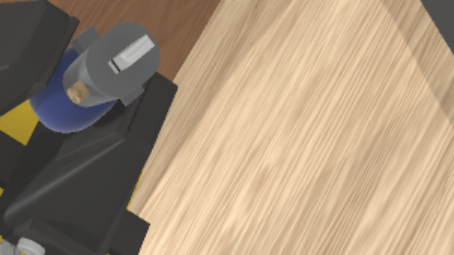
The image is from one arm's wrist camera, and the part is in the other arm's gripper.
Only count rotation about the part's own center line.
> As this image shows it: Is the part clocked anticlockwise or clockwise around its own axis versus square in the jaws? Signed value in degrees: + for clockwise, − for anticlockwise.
23
